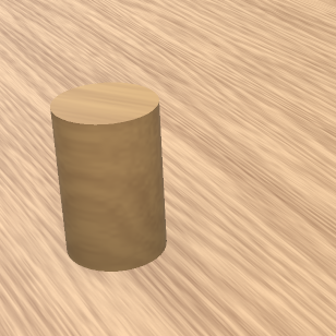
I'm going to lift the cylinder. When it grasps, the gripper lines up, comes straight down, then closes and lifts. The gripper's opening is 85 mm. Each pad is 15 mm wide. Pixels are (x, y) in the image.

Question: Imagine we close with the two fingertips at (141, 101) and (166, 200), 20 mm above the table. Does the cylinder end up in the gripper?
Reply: No.
